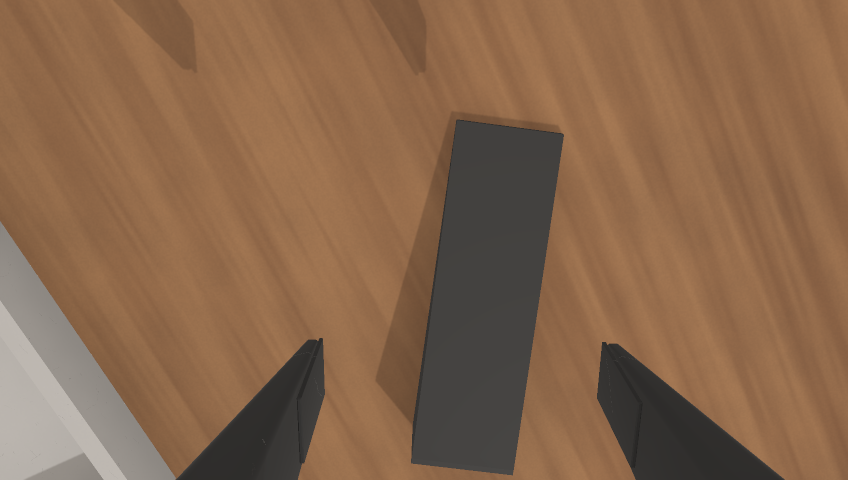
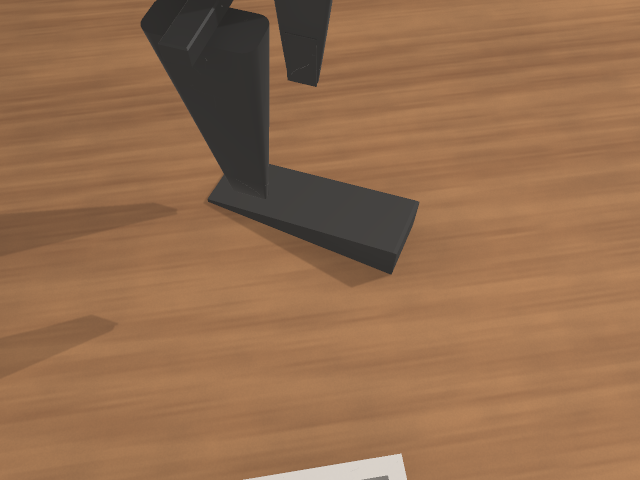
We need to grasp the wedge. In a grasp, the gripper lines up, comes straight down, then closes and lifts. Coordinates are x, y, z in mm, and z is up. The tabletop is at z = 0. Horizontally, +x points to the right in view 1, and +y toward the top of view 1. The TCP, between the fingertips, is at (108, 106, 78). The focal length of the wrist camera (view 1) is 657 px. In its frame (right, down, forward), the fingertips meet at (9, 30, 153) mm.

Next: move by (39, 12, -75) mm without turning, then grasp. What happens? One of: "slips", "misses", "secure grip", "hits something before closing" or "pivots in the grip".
hits something before closing
